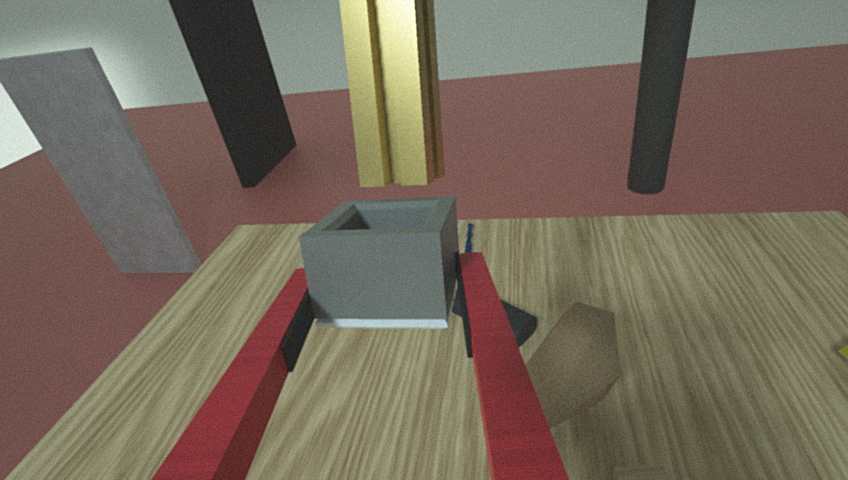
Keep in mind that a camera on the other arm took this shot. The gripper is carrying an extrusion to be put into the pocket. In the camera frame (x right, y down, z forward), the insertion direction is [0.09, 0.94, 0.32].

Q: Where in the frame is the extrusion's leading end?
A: [404, 181]
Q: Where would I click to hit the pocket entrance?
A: [385, 214]
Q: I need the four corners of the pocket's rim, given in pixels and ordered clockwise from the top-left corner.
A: [329, 228], [357, 204], [433, 201], [419, 225]
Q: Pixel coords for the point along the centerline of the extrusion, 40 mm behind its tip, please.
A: [392, 37]
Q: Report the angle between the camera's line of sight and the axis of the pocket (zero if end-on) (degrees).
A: 75 degrees
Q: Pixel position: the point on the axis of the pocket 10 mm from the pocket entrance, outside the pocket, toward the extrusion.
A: [380, 175]
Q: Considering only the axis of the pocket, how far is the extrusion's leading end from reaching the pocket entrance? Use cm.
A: 0.3 cm
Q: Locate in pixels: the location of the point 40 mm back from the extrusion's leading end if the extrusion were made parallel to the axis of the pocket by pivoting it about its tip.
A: [389, 35]
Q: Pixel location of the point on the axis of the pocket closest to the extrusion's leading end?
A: [383, 201]
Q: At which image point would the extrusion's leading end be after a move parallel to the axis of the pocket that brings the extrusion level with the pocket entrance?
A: [405, 192]
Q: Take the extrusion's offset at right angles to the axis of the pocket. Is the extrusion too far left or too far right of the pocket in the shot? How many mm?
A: Right, 6 mm
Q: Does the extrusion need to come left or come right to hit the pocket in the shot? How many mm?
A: Left, 6 mm
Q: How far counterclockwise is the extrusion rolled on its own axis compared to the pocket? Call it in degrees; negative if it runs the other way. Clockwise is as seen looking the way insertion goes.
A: -6
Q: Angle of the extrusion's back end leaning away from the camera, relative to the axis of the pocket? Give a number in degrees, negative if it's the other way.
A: 4
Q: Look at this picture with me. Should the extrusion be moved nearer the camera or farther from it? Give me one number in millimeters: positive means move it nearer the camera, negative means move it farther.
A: +23 mm
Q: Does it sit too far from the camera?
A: Yes.
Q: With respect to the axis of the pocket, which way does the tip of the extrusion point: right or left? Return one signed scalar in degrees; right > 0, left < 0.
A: -1
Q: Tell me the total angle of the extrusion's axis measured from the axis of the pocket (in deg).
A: 5 degrees
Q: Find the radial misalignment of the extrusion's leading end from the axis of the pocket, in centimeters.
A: 2.4 cm
